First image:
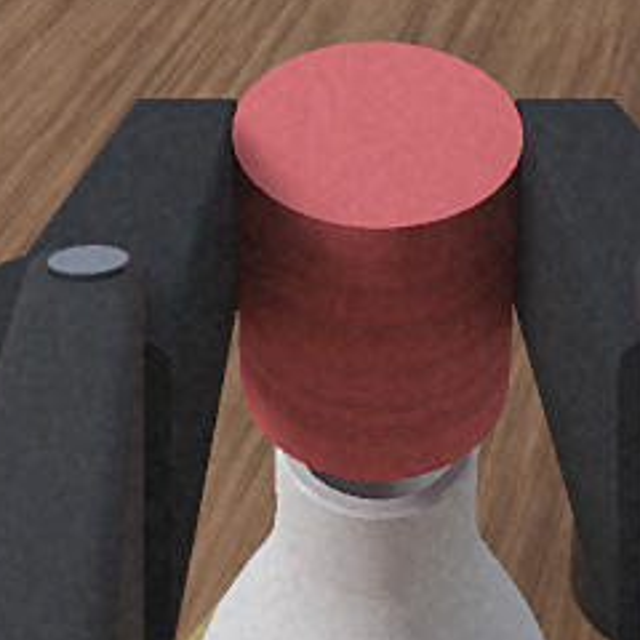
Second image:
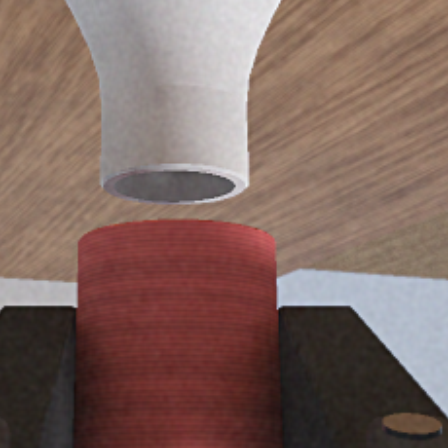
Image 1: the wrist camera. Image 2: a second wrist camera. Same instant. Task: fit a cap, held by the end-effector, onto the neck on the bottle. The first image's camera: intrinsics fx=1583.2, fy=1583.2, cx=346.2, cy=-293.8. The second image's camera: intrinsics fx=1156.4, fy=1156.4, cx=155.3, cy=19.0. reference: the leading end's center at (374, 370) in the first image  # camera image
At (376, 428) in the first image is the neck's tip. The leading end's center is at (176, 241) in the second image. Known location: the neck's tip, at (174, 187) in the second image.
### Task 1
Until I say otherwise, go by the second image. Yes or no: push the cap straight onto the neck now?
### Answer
Yes. It's lined up and straight, so slide it straight on.
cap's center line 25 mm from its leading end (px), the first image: (377, 148)
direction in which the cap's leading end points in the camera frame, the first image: [0.00, 0.92, 0.39]
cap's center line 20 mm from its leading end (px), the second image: (177, 409)
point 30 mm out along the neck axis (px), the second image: (176, 437)
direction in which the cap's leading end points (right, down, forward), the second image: [0.00, -0.92, 0.39]
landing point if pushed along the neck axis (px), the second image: (176, 187)
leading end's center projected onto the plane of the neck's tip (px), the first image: (374, 426)
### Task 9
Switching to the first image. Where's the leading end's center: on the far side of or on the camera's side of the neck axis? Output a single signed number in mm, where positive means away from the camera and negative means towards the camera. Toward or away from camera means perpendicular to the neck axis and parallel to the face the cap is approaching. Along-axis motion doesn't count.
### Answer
0
